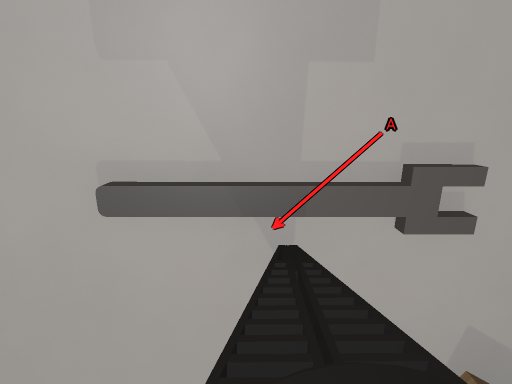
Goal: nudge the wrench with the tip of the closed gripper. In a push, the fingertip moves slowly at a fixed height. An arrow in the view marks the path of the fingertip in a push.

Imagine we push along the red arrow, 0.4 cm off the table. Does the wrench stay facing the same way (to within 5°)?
Yes

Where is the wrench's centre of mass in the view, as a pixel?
(306, 199)
